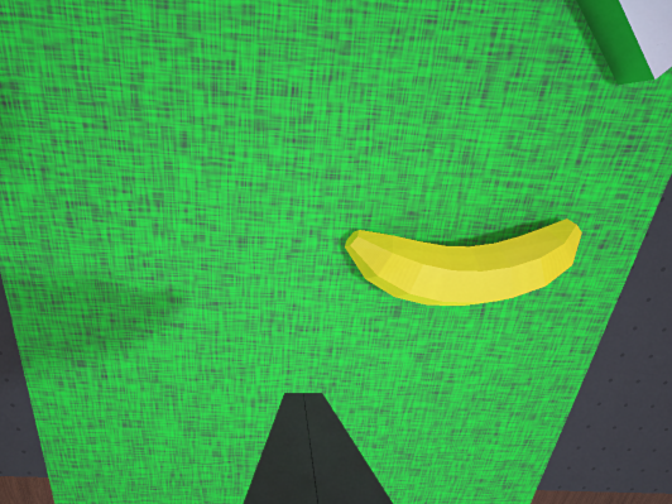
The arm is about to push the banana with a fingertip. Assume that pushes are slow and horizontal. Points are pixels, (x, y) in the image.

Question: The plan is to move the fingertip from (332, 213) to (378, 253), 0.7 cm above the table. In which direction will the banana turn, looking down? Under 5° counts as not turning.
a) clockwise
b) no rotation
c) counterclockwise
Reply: c
